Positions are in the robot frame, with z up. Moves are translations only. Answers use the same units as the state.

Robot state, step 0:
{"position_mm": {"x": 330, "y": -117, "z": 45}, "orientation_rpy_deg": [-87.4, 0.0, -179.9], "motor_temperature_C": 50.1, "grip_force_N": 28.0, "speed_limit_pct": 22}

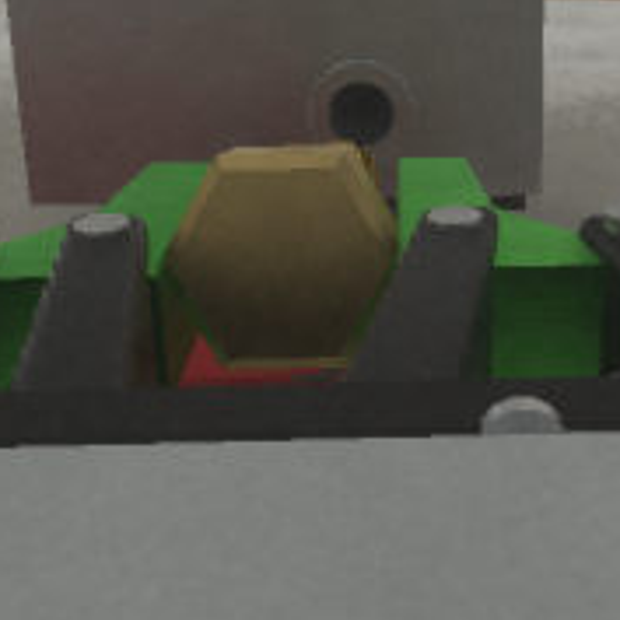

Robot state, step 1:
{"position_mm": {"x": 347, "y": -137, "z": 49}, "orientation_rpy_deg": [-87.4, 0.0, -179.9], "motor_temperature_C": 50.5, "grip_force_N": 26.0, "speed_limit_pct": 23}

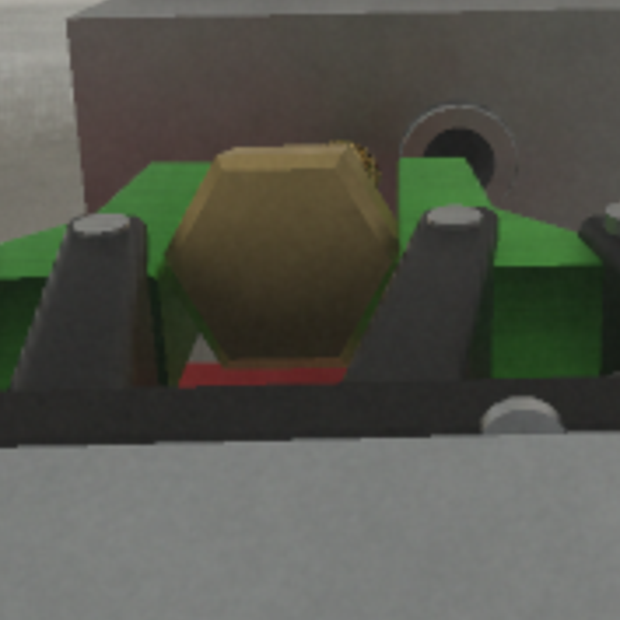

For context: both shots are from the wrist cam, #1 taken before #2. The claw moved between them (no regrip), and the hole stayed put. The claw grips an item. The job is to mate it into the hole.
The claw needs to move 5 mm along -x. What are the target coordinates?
{"x": 342, "y": -137, "z": 49}

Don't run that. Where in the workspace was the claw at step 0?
{"x": 330, "y": -117, "z": 45}
